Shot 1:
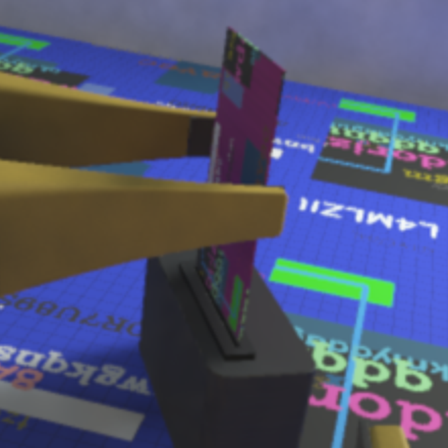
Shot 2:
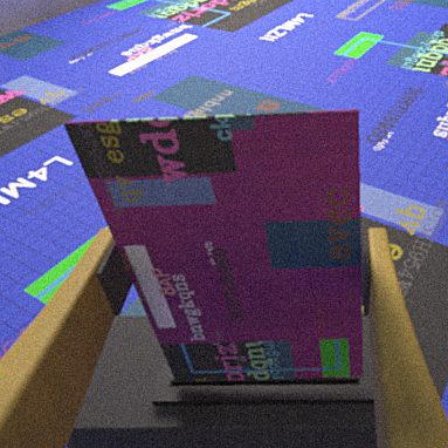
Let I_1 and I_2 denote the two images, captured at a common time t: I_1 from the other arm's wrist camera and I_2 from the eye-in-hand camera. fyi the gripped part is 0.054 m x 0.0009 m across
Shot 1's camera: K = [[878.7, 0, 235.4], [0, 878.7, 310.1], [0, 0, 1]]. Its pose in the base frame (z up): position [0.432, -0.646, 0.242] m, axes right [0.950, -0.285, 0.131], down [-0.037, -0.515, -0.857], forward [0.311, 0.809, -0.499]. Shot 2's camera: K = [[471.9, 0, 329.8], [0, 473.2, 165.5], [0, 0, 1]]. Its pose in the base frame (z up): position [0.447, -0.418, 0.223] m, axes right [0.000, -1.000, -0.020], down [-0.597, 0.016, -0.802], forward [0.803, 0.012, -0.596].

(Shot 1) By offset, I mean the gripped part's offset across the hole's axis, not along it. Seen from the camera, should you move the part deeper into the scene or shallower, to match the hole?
Deeper
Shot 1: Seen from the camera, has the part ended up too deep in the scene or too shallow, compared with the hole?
Too shallow
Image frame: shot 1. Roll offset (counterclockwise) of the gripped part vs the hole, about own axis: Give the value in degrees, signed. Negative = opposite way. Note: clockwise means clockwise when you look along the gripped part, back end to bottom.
0.0
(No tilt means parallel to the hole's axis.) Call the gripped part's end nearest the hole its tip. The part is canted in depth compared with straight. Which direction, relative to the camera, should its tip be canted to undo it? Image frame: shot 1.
Away from the camera
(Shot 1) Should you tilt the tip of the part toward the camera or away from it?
away
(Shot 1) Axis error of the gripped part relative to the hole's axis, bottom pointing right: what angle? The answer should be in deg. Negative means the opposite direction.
-0.4
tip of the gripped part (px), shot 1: (216,300)
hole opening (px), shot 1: (214,303)
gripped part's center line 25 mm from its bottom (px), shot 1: (226,233)
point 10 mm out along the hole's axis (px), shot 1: (218,277)
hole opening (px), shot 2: (264,382)
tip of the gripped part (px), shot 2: (269,377)
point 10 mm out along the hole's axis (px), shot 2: (261,363)
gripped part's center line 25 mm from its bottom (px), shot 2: (257,324)
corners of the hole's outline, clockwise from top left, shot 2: (175,380), (354,379), (355,383), (174,385)
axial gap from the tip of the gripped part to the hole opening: 0.0021 m
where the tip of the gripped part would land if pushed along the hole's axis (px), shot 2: (269,381)
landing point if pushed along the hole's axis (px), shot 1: (216,305)
